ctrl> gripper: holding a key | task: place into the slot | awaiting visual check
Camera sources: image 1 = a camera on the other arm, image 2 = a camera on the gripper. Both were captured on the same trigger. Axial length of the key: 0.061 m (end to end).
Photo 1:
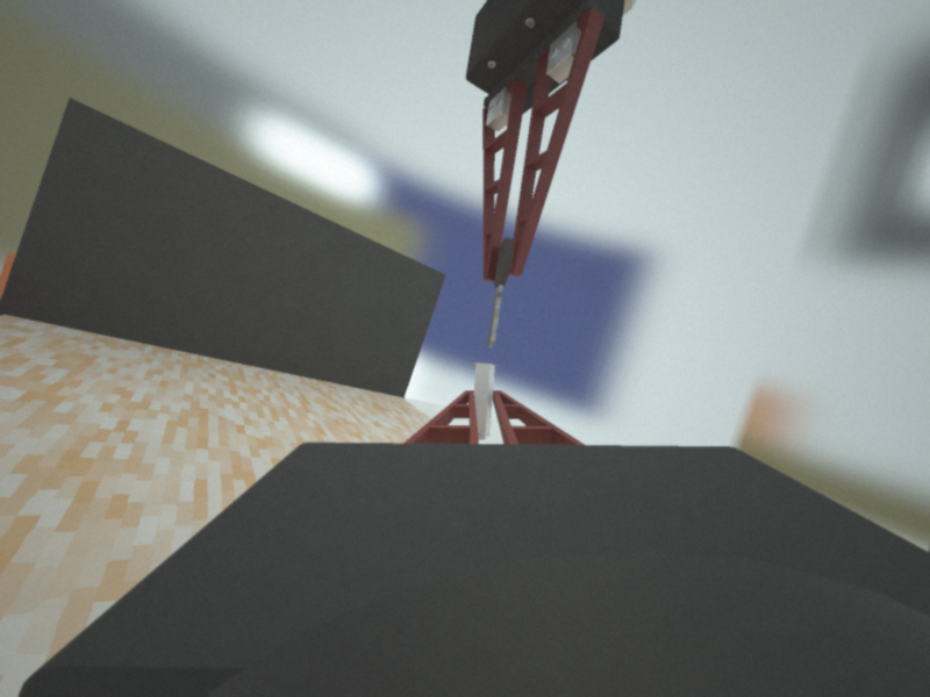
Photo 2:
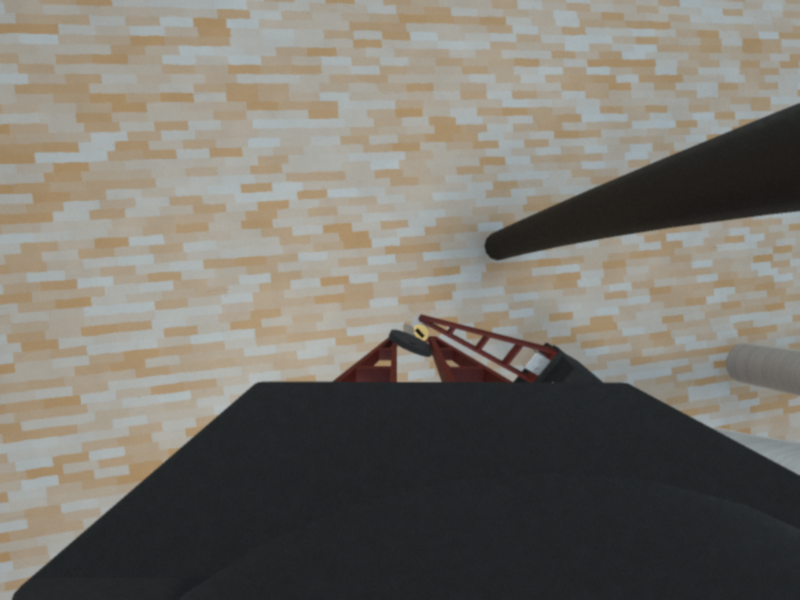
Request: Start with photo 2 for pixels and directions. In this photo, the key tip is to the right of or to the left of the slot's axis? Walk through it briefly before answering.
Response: Tip at (408,326), slot at (419,333)
Gap along the axis ≈ 10.8 mm
Pushed straight in, it lands at (409,322)
Its miss has a component of 11.8 px left
Scale that way ≈ 1.3 px/mm
Offset = 11.8 / 1.3 = 9.1 mm
Final answer: Left
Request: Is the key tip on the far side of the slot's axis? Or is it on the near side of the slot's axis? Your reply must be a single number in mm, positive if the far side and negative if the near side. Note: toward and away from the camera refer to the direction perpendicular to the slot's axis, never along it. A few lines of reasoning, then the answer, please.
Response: Photo 2: tip at (408,326), slot at (419,333)
Photo 1: tip at (490,346), slot at (485,364)
Let g be the gap along the axis, d the offset away from photo 2's camera, and s the offset to the right in photo 2
s ≈ -9.1 mm
In photo 2 it looks -4.8 mm out along the axis: 0.27 g + 0.96 d + 0.06 s = -4.8
In photo 1 it looks 10.1 mm out along the axis: 1.0 g + 0.03 d + 0.05 s = 10.1
Solving: g = 10.8 mm, d = -7.5 mm
Final answer: -7.5
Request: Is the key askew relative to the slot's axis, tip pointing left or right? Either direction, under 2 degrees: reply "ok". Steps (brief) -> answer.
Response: Tip at (408,326)
50 mm back along its center line: (411,343)
If it were straight, that would be at (404,347)
The difference has a component of 6.4 px right
At about 1.72 px/mm, that's 6.4 / 1.72 = 3.7 mm
Its tail end leans asin(3.7 / 50) = 4° that way, so its tip points left
Final answer: Left
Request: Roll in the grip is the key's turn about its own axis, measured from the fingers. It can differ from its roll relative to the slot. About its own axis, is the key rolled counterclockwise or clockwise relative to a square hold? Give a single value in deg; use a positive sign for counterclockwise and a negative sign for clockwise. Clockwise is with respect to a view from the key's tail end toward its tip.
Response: -23
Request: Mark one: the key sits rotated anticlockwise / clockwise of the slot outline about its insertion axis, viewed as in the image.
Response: anticlockwise
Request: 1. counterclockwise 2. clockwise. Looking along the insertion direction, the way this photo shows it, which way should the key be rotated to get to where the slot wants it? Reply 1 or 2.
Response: 2
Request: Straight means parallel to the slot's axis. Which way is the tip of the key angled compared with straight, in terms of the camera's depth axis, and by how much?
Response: Away from the camera, 3°
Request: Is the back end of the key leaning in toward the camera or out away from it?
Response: toward
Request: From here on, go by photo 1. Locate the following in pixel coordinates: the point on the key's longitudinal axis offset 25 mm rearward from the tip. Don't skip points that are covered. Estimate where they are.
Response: (497,302)
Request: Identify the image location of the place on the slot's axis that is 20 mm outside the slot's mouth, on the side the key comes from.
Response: (488,326)
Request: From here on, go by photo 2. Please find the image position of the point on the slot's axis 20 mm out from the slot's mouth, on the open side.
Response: (419,340)
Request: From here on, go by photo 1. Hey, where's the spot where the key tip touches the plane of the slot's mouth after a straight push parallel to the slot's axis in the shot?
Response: (489,365)
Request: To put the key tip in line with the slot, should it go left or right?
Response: Left
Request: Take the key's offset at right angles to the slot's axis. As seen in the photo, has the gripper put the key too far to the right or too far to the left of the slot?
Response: It has put it too far to the right.
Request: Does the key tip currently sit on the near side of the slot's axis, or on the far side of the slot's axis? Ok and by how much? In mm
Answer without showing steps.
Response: 11.6 mm to the far side
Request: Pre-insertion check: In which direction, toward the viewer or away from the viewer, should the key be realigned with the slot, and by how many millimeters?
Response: Toward the viewer, 11.6 mm
